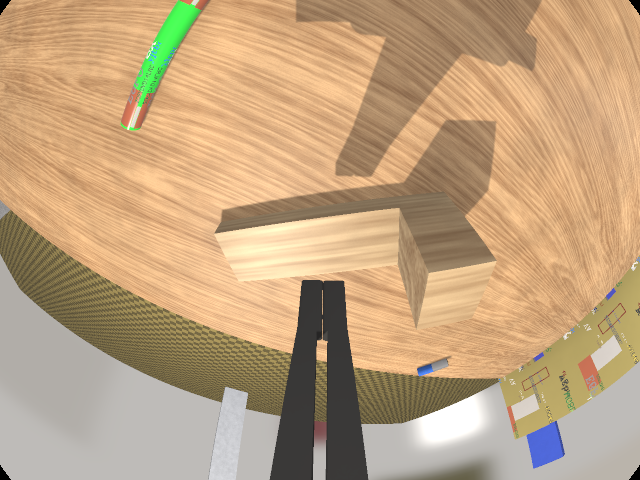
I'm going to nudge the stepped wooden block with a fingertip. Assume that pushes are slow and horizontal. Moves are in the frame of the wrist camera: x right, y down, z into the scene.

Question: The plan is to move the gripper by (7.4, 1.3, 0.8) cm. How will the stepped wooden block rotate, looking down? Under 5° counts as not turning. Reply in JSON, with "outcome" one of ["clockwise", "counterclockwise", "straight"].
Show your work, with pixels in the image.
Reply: The push goes from (323, 285) to (442, 299).
In the image, it goes mostly right.
The center of mass is at (379, 250). Projected to the push's height, it's at (389, 288).
The push's line passes through the center of mass.
Pushing right, through the center of mass, slides it with almost no turn.
Answer: {"outcome": "straight"}

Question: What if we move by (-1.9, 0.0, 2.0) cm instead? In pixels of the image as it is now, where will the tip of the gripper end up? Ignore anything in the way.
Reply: (290, 279)

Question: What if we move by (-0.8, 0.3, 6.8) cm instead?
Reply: (312, 273)
